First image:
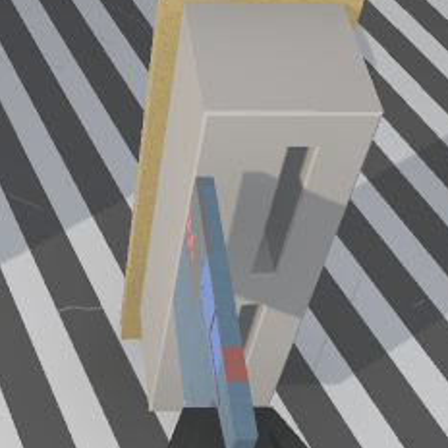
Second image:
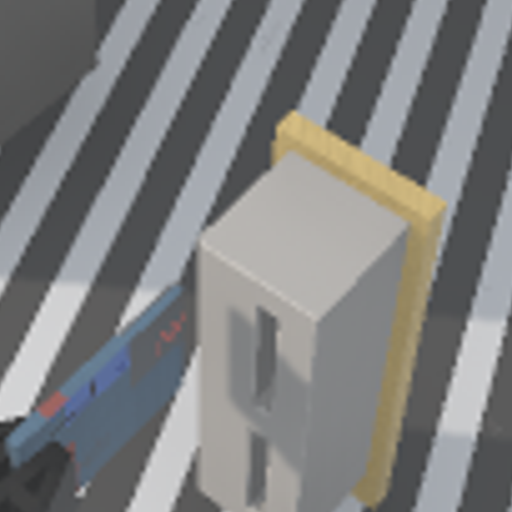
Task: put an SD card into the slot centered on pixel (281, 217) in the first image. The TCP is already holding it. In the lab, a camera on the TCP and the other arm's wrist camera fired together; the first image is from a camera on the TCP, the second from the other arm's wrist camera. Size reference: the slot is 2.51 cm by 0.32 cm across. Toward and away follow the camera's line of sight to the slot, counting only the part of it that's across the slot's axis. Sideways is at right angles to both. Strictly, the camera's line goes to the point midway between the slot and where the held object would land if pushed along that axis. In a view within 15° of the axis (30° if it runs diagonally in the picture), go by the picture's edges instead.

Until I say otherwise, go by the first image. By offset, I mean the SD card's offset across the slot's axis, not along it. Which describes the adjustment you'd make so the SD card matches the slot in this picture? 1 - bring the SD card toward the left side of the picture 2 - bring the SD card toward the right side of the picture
2
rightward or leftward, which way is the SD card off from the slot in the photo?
leftward
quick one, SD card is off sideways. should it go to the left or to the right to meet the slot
to the right
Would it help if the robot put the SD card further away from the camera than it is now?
Yes
